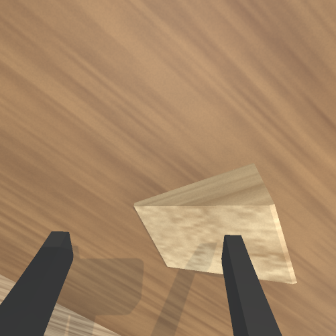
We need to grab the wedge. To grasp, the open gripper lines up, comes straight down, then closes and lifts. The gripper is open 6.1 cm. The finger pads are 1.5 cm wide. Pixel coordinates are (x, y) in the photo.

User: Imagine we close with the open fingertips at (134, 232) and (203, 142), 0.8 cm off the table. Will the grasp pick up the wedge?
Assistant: No
